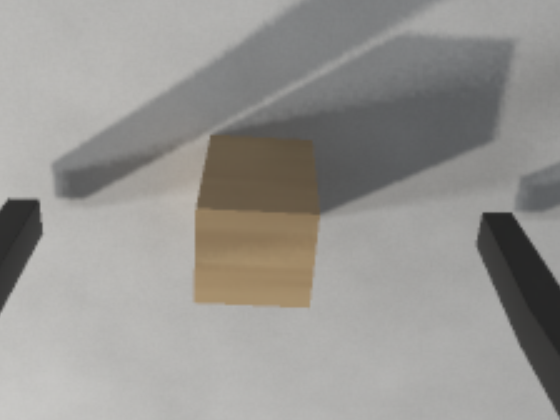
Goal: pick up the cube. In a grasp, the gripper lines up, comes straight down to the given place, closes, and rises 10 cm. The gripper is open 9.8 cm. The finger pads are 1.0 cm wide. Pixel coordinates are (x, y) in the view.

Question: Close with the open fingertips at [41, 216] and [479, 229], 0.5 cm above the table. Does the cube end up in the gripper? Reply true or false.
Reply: true
